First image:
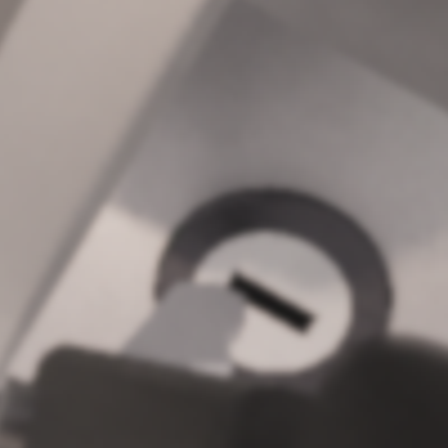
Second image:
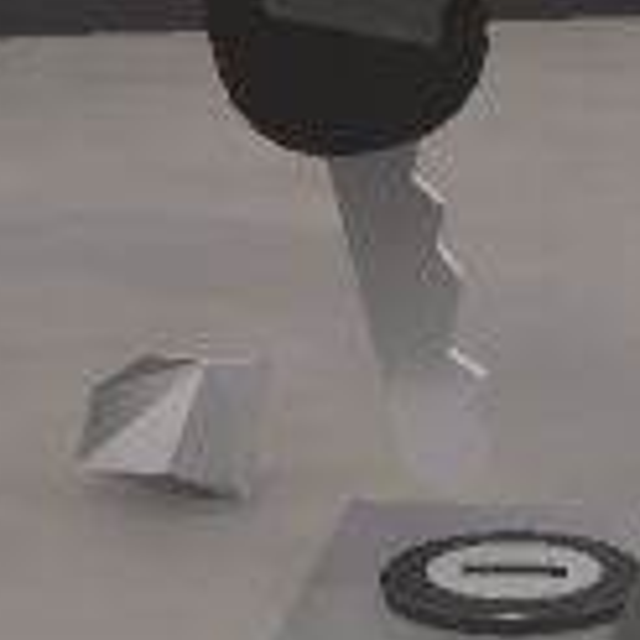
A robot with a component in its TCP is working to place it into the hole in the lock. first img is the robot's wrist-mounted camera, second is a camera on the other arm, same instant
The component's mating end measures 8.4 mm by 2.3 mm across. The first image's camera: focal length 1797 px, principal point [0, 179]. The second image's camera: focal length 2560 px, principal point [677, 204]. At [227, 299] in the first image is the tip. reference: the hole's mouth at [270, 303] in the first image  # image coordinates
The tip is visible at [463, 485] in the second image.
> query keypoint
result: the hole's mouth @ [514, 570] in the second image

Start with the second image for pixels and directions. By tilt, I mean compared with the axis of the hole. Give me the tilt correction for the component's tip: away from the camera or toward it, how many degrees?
Toward the camera, 7°
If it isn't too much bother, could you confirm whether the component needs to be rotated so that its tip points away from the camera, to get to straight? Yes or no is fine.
No
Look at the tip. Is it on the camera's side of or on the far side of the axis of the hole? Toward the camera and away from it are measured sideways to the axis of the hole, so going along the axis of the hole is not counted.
Far side
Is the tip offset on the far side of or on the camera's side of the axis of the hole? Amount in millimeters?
Far side, 2.3 mm
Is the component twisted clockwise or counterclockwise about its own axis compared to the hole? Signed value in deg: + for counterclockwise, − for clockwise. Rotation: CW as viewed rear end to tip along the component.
9
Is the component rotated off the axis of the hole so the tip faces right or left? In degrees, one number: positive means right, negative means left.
13
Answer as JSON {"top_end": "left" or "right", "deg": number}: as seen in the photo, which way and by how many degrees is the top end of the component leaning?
{"top_end": "left", "deg": 13}
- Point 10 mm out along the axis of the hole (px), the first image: [257, 359]
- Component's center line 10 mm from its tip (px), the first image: [182, 355]
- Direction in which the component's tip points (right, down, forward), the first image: [0.48, -0.42, 0.77]
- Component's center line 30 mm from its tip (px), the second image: [378, 143]
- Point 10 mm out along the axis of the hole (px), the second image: [514, 452]
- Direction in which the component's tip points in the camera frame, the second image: [0.20, 0.93, 0.30]
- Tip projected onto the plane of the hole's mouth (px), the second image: [462, 561]
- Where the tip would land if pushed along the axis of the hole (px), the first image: [237, 264]
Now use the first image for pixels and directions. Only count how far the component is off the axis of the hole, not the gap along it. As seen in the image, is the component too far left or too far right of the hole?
Too far left
